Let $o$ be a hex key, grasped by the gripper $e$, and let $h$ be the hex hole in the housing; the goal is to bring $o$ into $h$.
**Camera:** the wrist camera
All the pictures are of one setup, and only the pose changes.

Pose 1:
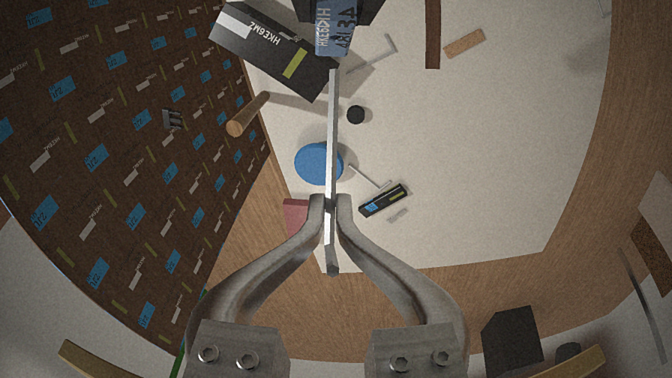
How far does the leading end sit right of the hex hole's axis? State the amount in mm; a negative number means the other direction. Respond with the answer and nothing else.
0.0
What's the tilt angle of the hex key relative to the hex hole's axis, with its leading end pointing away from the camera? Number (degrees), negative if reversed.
0
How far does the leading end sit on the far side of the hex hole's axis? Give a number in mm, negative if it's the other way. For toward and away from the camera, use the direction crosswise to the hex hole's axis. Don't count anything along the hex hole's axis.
0.0

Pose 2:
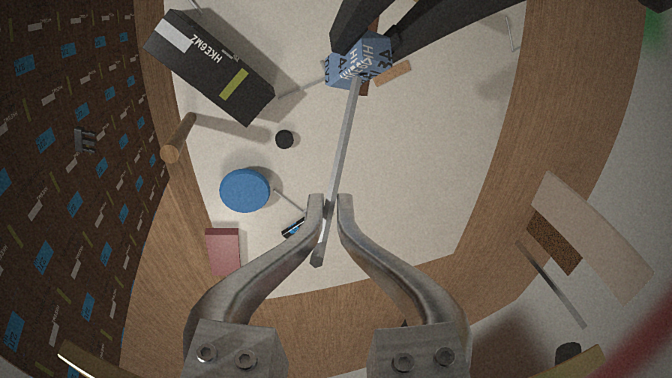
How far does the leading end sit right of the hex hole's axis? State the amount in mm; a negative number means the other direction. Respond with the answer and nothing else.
-2.8
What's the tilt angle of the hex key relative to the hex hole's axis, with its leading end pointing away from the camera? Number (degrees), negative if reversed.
4
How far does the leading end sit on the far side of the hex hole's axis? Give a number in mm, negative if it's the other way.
-3.3

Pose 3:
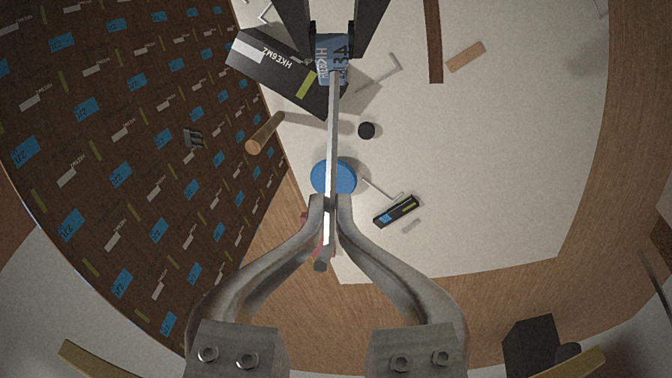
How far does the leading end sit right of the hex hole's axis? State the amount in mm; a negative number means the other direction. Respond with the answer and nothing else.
0.7
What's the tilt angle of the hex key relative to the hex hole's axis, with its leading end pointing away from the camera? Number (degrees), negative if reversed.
0
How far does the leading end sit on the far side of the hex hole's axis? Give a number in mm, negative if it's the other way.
-20.7
